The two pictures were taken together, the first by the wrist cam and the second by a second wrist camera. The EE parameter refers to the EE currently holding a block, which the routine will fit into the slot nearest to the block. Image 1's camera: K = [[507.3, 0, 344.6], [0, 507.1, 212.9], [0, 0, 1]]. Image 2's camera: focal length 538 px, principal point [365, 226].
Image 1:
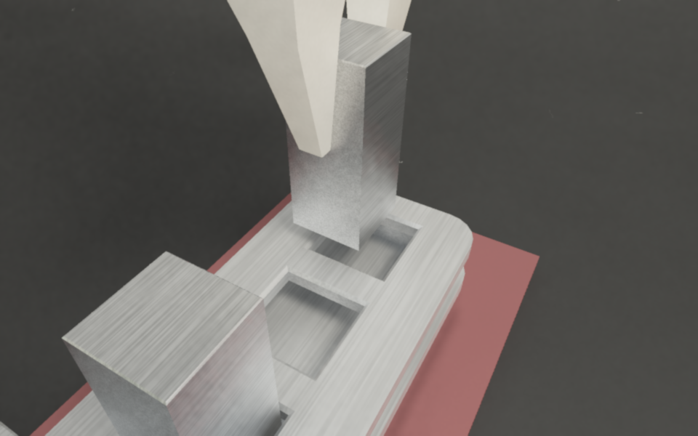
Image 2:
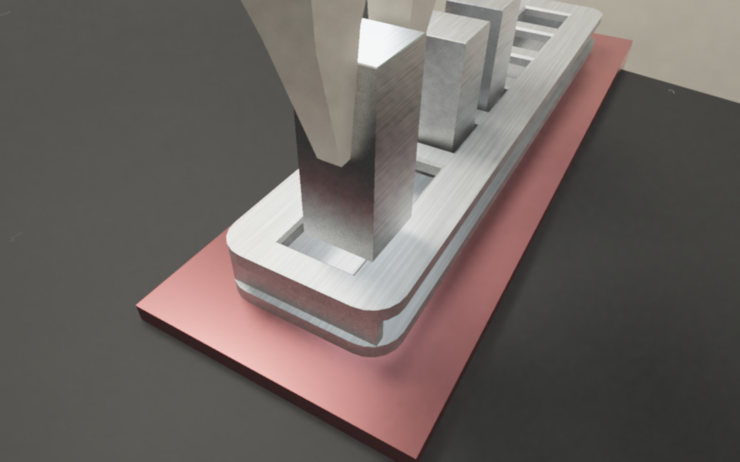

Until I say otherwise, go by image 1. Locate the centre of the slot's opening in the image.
[364, 236]
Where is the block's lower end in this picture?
[345, 215]
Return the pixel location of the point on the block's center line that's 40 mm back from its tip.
[346, 69]
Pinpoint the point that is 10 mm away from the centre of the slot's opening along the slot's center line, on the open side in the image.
[366, 207]
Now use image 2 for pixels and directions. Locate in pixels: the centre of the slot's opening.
[338, 231]
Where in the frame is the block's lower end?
[358, 225]
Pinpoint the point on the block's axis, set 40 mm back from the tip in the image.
[359, 71]
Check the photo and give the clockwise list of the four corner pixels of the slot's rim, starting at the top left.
[280, 241], [326, 196], [394, 222], [352, 272]
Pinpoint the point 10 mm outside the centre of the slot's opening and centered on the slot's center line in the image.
[337, 200]
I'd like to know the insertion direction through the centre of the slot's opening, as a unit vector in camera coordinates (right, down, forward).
[-0.01, 0.76, 0.65]
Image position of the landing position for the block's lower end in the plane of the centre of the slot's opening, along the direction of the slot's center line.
[358, 239]
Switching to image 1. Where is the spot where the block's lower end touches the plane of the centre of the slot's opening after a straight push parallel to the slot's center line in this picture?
[345, 228]
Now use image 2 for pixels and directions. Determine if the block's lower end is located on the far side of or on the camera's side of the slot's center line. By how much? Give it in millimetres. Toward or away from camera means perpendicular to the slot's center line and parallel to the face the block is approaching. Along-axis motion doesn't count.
Camera's side, 3.2 mm
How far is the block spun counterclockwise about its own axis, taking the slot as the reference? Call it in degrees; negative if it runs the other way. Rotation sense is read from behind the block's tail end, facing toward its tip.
-1
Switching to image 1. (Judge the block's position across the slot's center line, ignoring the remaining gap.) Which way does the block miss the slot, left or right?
left
